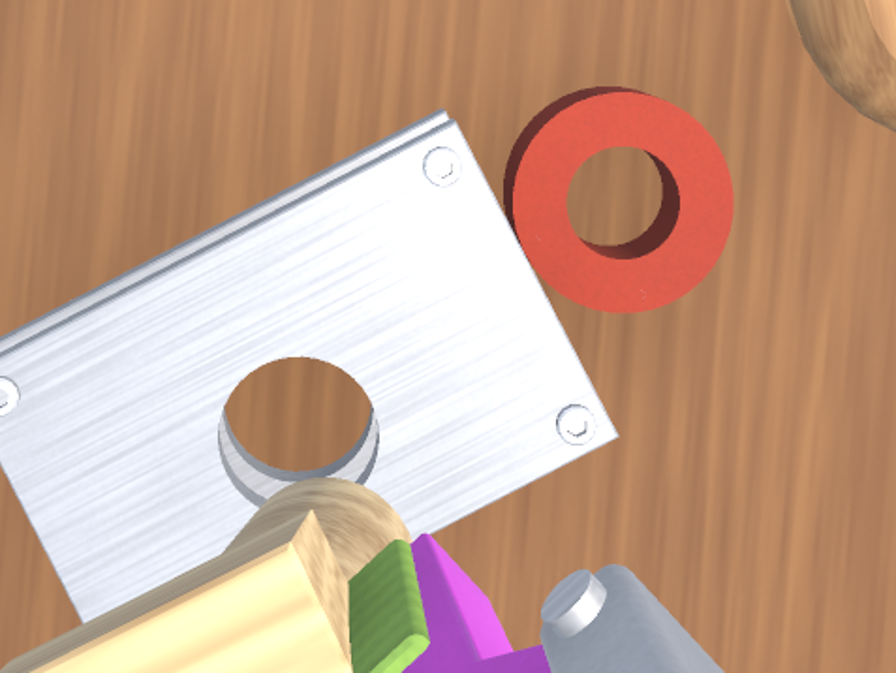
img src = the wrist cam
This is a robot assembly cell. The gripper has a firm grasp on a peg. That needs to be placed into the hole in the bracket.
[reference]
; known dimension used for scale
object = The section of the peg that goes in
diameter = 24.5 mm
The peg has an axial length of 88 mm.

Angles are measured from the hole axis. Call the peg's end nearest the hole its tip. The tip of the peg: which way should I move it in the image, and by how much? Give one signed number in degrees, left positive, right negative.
8°

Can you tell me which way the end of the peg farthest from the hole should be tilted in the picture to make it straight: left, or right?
Right

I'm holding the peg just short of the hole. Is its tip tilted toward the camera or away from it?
Away from the camera.

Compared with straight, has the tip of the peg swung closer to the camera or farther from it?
farther

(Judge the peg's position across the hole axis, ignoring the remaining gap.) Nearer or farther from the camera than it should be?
farther

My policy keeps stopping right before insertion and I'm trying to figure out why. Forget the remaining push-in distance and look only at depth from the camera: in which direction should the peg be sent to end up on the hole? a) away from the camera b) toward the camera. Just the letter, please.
b

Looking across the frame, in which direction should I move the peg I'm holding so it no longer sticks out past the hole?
To the left.

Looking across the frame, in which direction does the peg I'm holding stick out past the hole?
To the right.
